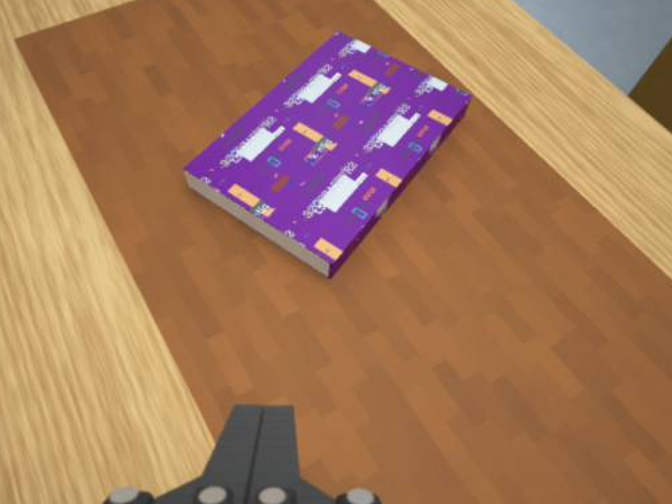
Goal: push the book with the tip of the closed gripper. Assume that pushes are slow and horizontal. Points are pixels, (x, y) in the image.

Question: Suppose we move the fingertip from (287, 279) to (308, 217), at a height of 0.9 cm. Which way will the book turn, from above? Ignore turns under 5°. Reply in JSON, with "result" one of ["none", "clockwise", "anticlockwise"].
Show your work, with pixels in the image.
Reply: In the image, it goes mostly up.
The center of mass is at (334, 140).
The push's line passes through the center of mass.
Pushing up, through the center of mass, slides it with almost no turn.
Answer: {"result": "none"}
